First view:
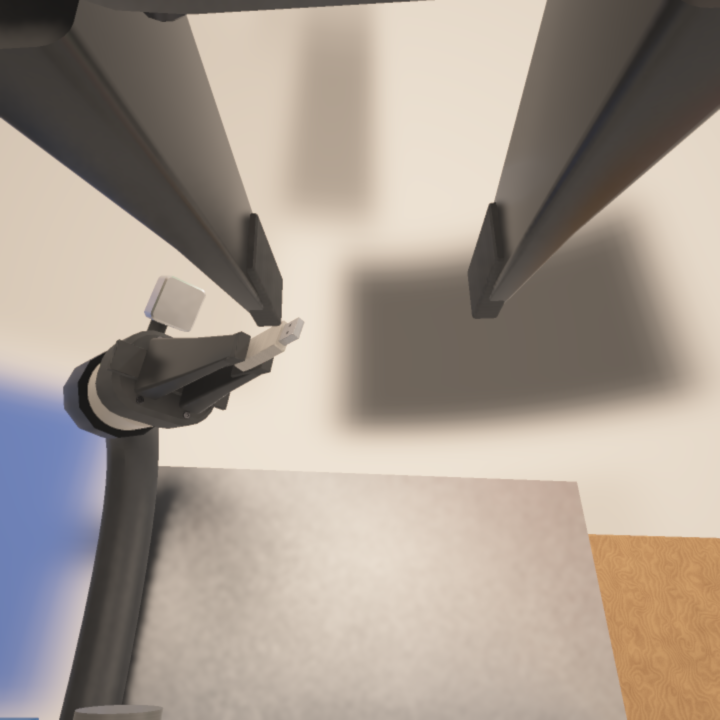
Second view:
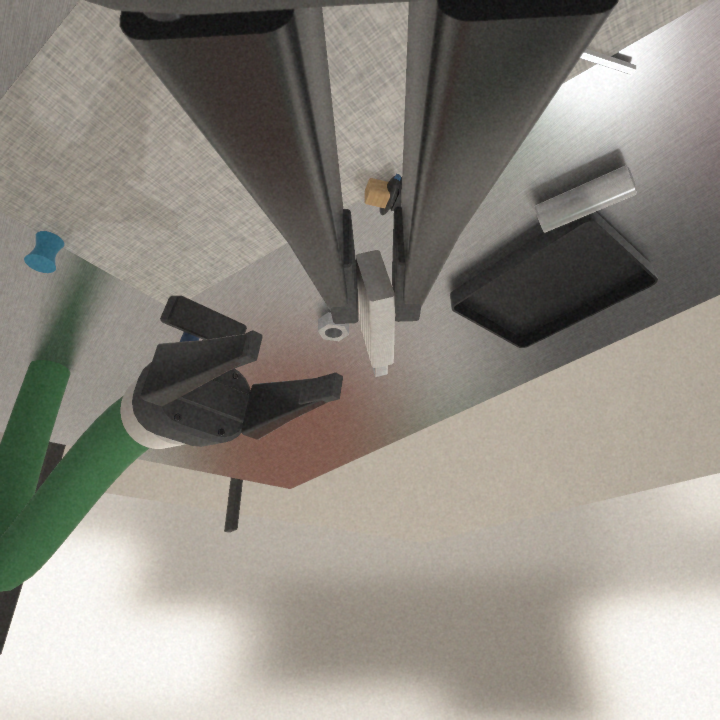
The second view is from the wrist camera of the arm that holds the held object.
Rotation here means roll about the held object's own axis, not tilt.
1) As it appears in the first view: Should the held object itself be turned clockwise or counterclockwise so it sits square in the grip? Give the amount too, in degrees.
13° counterclockwise
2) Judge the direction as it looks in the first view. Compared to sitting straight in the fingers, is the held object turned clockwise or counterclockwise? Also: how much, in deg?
13° clockwise
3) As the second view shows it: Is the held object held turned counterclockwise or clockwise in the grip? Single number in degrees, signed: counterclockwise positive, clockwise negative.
13
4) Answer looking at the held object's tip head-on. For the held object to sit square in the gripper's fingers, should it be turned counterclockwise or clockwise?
counterclockwise
